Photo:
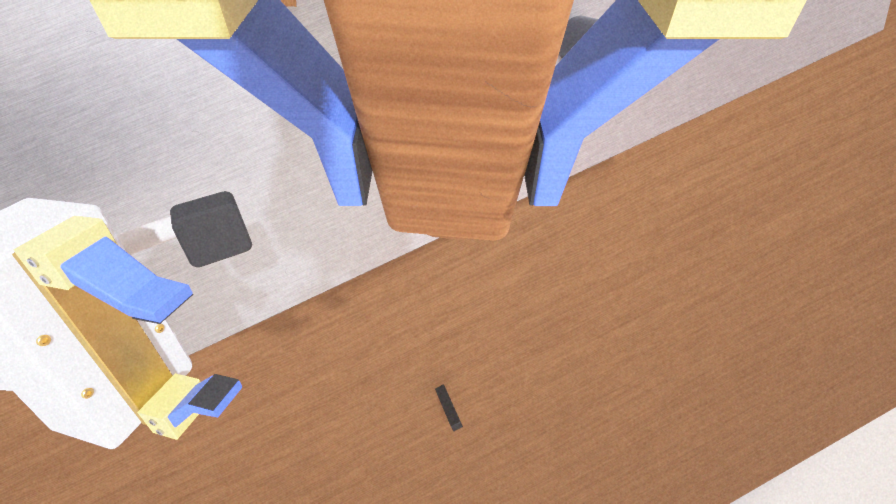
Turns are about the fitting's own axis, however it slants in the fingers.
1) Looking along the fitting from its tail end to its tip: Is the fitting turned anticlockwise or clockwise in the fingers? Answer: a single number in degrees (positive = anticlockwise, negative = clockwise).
-5.7

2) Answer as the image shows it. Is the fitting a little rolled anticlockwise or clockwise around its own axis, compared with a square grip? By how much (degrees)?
clockwise, 5.7°

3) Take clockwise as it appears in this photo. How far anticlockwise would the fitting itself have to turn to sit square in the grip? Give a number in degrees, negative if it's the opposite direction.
5.7

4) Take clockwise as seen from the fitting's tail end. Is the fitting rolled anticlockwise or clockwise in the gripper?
clockwise
